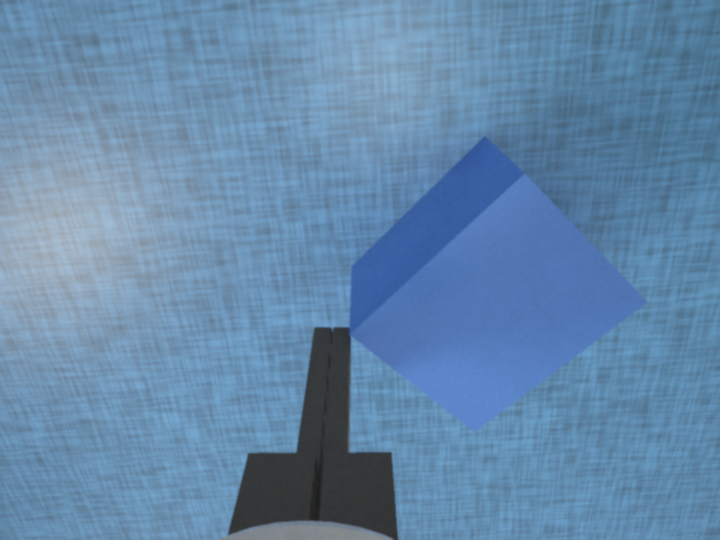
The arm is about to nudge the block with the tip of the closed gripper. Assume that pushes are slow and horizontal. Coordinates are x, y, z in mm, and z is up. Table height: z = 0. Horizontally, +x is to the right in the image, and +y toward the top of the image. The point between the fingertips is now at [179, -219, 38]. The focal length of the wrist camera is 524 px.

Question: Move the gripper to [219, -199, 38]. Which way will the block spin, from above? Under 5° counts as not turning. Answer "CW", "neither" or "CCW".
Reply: CW
